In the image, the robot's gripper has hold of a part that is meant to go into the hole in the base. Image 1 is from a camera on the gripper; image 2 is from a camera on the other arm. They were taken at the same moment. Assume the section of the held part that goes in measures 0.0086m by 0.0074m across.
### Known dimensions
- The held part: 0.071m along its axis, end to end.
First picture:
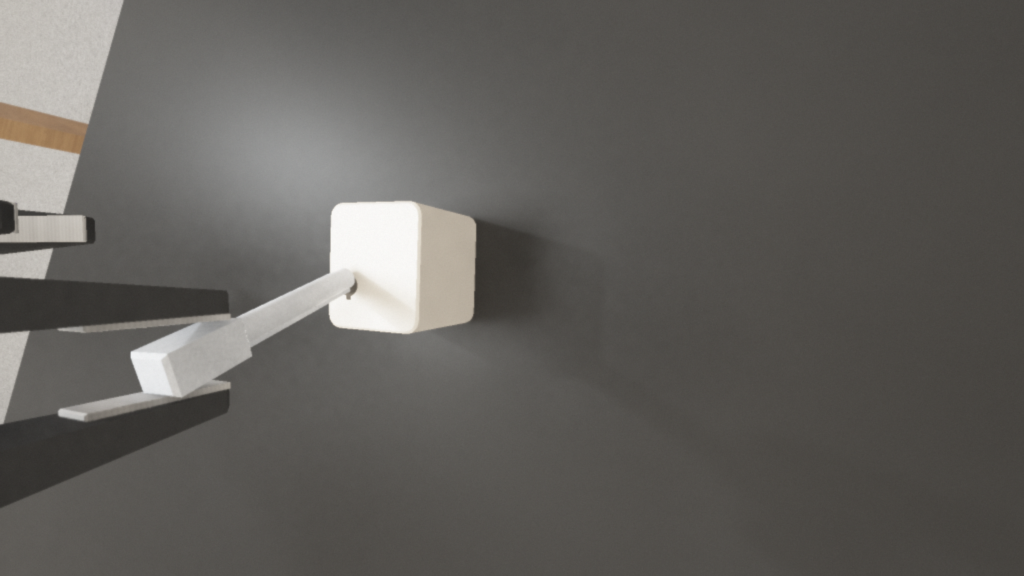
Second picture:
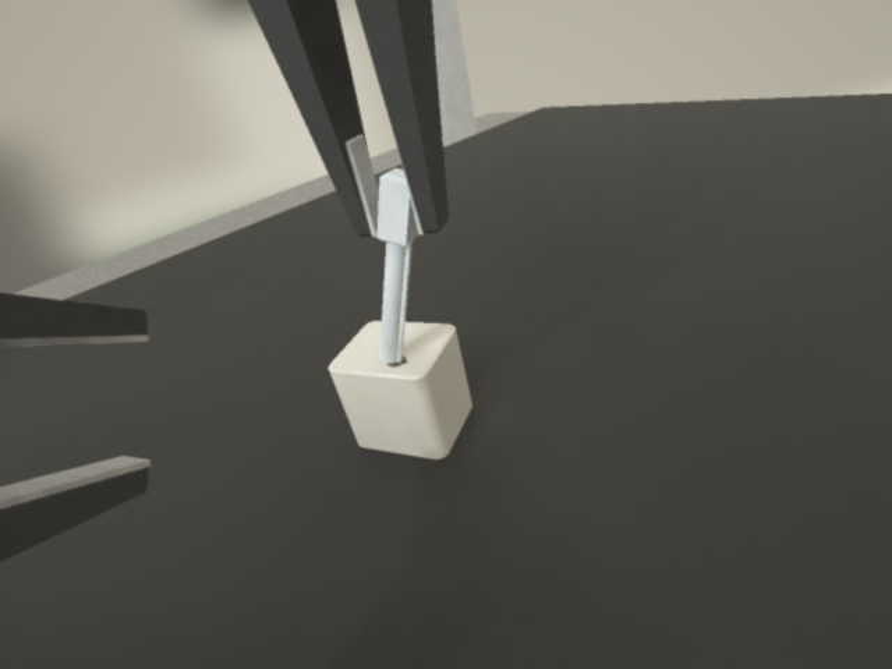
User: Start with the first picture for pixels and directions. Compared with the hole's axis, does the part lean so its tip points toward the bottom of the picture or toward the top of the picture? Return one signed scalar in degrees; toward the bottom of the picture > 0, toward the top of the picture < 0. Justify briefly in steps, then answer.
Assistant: Tip at (345, 277)
50 mm back along its center line: (229, 337)
If it were straight, that would be at (207, 278)
The difference has a component of 59.4 px toward the bottom of the picture
At about 3.97 px/mm, that's 59.4 / 3.97 = 15.0 mm
Its rear end leans asin(15.0 / 50) = 17° that way, so its tip points toward the top of the picture
Answer: -17
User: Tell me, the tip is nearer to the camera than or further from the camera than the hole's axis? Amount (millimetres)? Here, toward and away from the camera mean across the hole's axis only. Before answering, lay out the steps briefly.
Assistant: The first picture: tip at (345, 277), hole at (348, 285)
The second picture: tip at (389, 357), hole at (396, 361)
Let g be the gap along the axis, d the offset away from the first picture's camera, and s the offset downward in the first picture
s ≈ -2.7 mm
In the first picture it looks 1.0 mm out along the axis: 0.65 g + 0.76 d + 0.01 s = 1.0
In the second picture it looks 2.2 mm out along the axis: 0.84 g - 0.45 d - 0.3 s = 2.2
Solving: g = 1.6 mm, d = 0.0 mm
Answer: 0.0 mm
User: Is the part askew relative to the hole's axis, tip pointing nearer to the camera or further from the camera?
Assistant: further
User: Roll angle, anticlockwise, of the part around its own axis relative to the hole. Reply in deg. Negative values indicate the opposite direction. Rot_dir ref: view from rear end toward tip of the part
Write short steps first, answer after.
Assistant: Across its tip, its midline runs from (342, 266) to (347, 289)
Matched to the hole, that would run from (343, 266) to (347, 289)
So it's rolled about 1° anticlockwise
Answer: +1
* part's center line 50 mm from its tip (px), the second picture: (398, 236)
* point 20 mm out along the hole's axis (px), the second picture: (383, 317)
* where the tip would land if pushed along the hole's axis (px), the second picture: (390, 360)
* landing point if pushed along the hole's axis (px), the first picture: (348, 277)
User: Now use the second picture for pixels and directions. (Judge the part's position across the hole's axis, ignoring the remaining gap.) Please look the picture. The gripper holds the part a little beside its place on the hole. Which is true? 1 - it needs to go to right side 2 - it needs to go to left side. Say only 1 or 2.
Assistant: 1
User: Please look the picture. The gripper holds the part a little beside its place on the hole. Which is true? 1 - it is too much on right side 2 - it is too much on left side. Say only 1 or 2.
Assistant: 2
